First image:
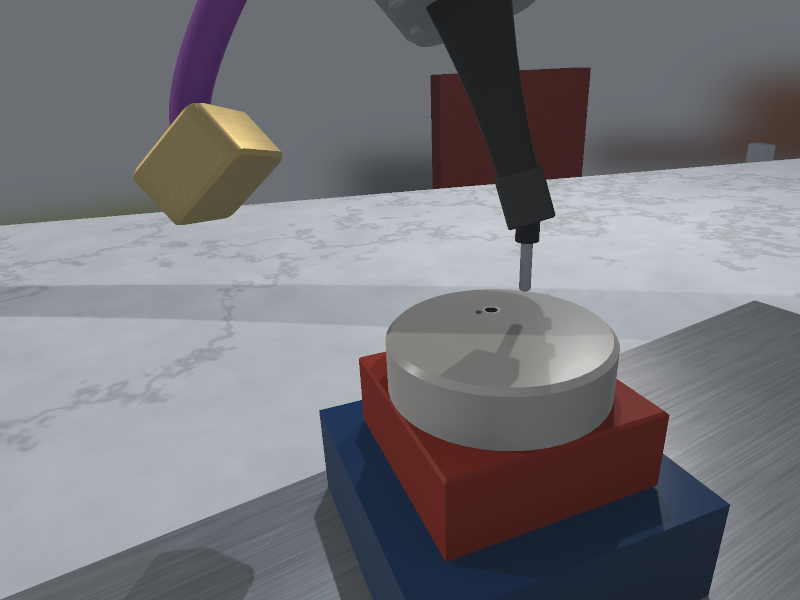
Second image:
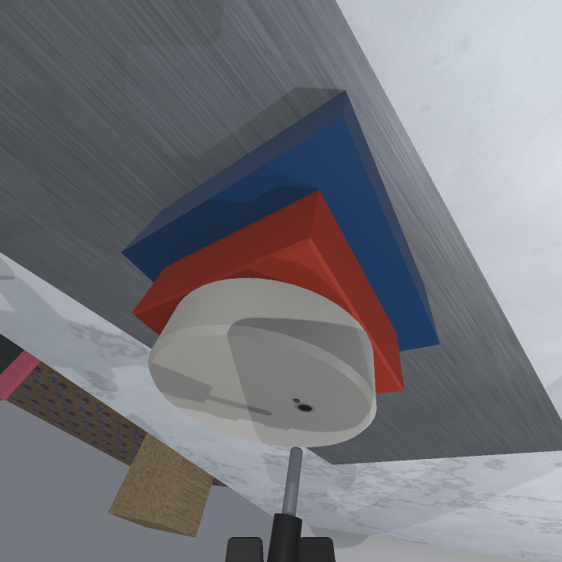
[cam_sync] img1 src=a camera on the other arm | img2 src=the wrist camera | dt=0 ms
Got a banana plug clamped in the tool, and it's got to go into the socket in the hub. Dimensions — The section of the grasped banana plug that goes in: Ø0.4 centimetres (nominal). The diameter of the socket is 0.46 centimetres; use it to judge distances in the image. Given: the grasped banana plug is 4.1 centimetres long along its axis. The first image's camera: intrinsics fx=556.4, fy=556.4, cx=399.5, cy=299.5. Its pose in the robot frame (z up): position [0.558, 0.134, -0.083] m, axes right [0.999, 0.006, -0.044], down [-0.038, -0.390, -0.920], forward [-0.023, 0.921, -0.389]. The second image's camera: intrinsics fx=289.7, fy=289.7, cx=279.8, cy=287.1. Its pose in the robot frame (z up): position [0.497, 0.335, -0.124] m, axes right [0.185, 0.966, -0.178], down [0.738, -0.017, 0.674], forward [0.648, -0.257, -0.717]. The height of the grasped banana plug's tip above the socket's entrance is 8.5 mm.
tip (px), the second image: [297, 448]
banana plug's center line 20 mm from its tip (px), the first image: [527, 234]
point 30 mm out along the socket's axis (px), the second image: [290, 527]
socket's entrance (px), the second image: [304, 407]
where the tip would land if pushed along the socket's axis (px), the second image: [300, 422]
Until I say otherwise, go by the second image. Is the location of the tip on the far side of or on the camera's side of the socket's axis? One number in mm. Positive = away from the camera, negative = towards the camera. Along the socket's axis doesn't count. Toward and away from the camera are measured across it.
11.5
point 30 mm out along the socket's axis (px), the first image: [493, 229]
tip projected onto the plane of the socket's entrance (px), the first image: [523, 312]
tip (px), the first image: [524, 289]
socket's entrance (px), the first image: [491, 309]
